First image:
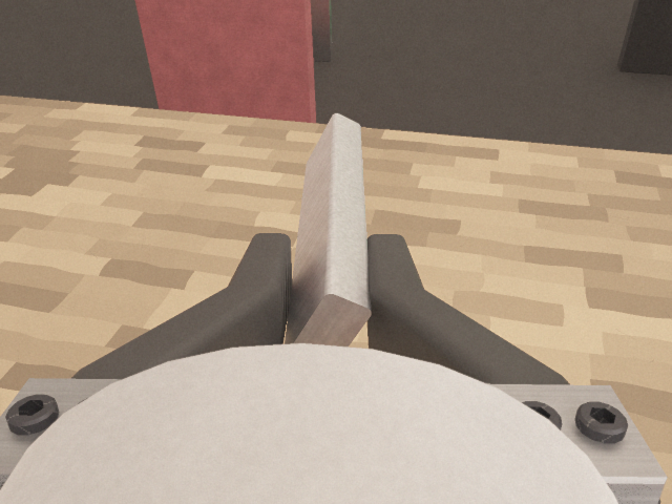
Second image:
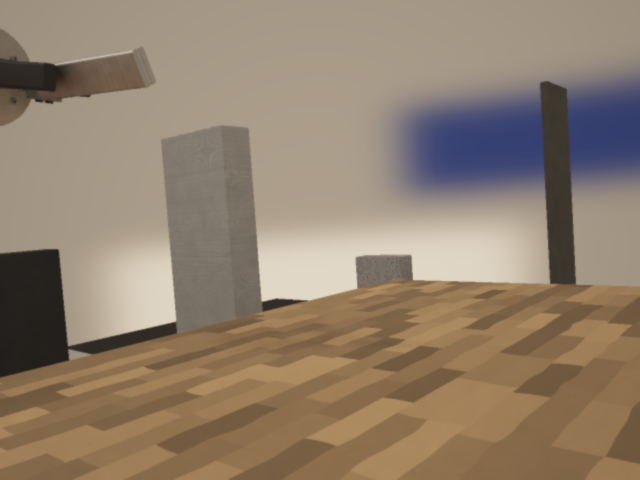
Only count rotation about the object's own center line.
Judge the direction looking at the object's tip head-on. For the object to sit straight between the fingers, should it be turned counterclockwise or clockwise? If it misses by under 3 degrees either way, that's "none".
clockwise
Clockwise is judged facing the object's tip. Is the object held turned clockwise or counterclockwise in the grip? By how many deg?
27 degrees counterclockwise
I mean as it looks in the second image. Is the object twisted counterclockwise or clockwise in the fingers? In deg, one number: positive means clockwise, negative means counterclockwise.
-27
